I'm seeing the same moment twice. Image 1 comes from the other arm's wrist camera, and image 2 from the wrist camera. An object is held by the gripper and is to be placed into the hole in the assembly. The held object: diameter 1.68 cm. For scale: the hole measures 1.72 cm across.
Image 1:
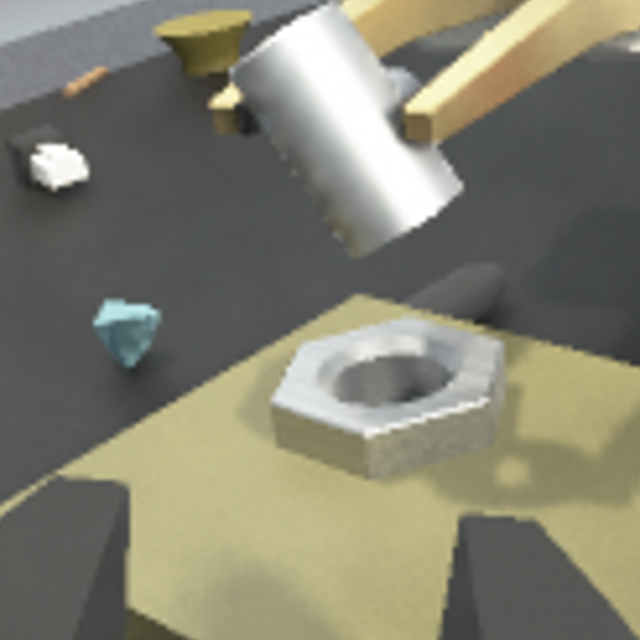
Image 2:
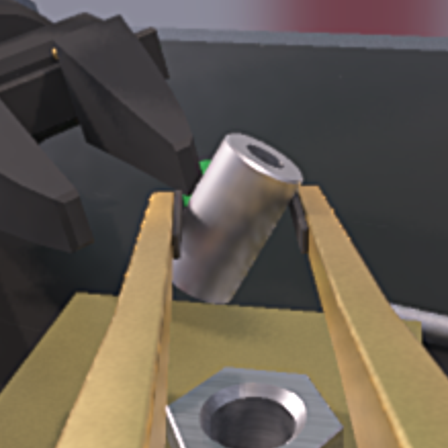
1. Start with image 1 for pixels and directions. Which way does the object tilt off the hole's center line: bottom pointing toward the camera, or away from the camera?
Toward
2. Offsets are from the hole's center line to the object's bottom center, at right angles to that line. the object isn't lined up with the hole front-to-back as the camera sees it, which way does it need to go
back, away from the camera
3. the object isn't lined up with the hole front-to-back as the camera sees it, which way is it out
forward, toward the camera
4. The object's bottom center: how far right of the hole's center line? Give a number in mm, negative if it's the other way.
5.0
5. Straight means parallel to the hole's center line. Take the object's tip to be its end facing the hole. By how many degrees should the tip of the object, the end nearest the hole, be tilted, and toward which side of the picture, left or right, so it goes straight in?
26° to the left
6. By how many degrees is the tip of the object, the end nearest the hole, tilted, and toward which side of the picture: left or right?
26° to the right
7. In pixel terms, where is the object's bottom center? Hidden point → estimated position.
(407, 222)
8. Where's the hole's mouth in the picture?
(388, 369)
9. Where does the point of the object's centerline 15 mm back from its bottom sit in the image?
(341, 124)
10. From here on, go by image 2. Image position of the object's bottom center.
(195, 276)
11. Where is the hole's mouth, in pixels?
(252, 415)
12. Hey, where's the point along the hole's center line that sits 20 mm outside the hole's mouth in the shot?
(249, 325)
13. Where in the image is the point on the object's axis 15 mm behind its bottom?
(231, 213)
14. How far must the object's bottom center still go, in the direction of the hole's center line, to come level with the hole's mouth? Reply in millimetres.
26.8 mm
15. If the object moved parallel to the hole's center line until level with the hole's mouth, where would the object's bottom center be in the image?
(200, 393)
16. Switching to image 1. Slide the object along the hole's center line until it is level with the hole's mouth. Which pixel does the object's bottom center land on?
(429, 405)
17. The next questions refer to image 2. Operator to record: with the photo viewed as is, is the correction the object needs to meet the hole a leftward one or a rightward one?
Rightward
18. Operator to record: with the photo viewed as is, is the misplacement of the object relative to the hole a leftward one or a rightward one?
Leftward
